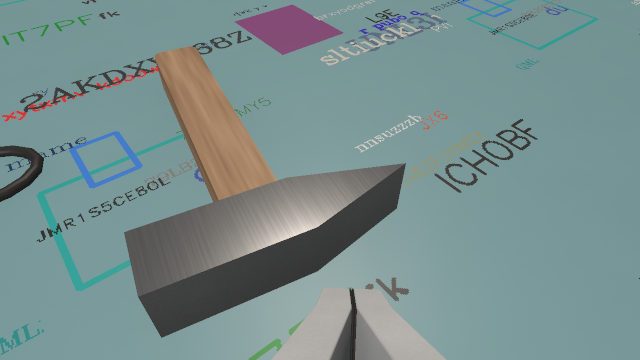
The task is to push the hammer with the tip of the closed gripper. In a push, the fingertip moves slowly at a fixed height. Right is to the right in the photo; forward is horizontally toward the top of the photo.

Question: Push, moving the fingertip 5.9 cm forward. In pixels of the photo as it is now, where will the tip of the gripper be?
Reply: [344, 196]

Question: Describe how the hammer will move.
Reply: It slides, and turns counterclockwise by about 25° (seen from above).

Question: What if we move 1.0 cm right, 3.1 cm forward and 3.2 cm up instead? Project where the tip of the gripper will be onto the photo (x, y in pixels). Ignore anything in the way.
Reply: [378, 191]

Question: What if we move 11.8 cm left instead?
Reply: [27, 313]
